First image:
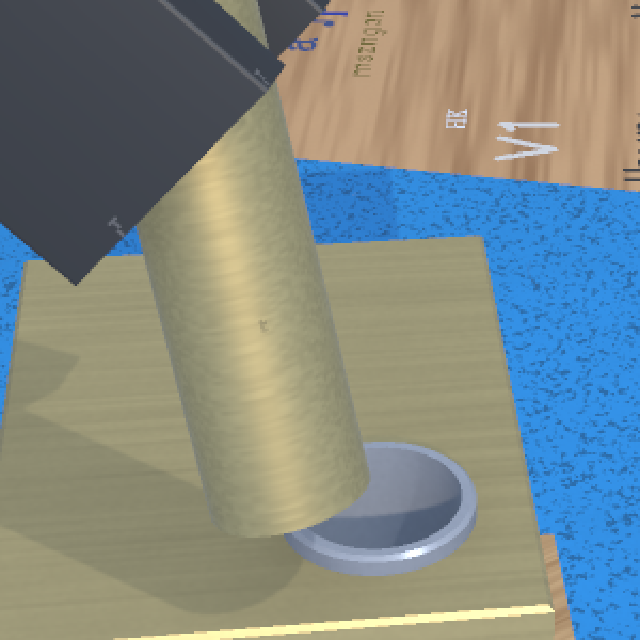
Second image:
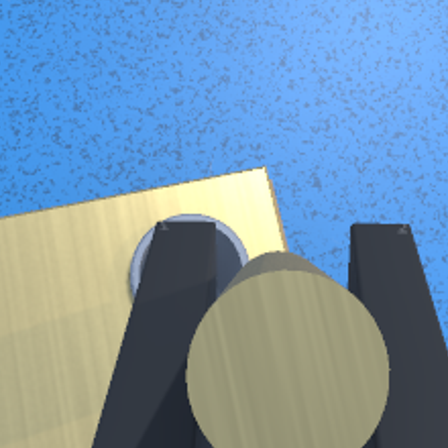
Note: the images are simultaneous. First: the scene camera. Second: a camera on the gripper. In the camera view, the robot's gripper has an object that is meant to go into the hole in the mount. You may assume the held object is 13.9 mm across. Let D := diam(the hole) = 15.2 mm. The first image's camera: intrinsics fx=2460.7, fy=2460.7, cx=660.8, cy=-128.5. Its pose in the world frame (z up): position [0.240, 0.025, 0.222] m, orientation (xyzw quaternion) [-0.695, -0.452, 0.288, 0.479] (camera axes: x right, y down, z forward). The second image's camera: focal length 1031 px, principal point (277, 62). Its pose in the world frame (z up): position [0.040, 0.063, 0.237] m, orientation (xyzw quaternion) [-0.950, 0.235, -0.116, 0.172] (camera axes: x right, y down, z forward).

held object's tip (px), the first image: (290, 494)
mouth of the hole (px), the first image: (378, 496)
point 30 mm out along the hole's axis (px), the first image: (375, 208)
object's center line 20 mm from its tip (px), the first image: (237, 280)
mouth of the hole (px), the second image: (191, 272)
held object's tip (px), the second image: (279, 301)
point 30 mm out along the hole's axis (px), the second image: (207, 223)
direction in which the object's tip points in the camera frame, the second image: [-0.01, 0.16, 0.99]
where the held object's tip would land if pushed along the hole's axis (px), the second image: (270, 311)
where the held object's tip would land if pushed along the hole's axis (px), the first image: (293, 574)

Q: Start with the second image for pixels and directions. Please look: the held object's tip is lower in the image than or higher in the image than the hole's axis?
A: lower

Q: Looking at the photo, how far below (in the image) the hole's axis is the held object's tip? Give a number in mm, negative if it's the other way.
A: 5.4

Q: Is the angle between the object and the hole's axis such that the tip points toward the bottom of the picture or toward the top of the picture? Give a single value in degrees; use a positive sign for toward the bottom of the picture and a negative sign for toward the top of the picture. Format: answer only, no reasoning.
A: -13

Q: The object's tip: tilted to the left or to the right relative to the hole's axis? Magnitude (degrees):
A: 7 degrees right
